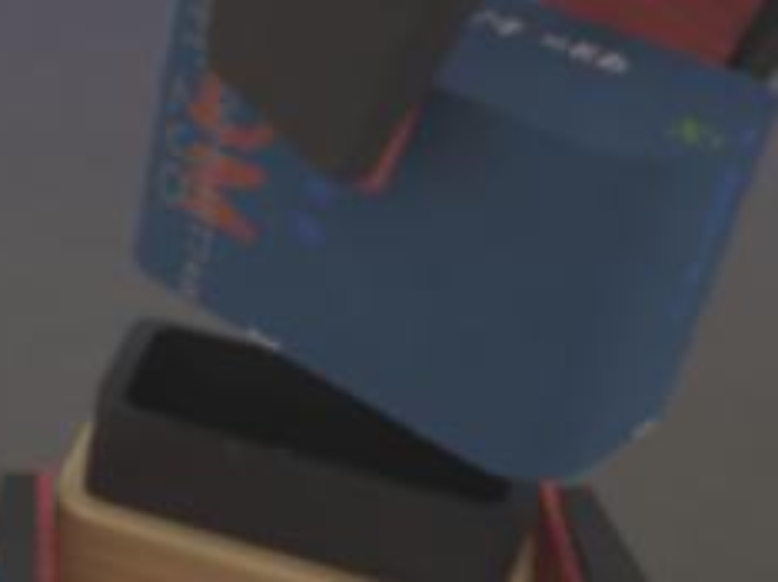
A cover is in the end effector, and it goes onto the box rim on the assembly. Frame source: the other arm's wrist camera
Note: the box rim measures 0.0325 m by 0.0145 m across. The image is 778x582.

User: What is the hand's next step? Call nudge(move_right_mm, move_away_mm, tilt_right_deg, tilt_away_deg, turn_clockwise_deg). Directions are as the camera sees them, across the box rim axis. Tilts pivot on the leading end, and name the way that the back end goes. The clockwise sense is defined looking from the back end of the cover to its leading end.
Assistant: nudge(-2.9, -3.6, 0, 0, -28)
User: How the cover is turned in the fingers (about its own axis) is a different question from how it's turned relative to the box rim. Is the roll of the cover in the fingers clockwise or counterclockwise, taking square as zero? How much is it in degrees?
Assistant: counterclockwise, 15 degrees
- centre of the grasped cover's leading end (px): (382, 323)
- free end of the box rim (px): (320, 409)
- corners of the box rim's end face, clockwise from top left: (137, 312), (544, 416), (537, 524), (89, 402)
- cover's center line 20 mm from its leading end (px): (448, 77)
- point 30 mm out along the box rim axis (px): (413, 37)
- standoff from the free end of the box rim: 0.0065 m
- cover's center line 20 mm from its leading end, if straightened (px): (448, 77)
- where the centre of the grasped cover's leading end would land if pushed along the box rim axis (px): (363, 395)
